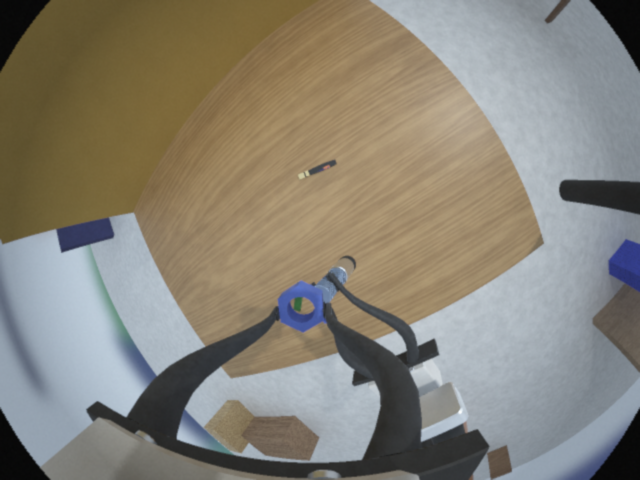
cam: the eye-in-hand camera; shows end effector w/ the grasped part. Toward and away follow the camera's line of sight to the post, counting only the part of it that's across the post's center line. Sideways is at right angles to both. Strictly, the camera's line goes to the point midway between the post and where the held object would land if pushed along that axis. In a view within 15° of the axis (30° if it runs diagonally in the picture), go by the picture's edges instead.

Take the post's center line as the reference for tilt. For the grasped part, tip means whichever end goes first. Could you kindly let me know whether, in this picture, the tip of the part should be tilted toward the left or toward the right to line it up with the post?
The tip should be tilted toward the right.

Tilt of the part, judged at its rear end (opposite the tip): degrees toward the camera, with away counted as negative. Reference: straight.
17°

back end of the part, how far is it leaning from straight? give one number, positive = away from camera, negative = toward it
-17°

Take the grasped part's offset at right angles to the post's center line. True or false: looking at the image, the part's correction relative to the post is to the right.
True
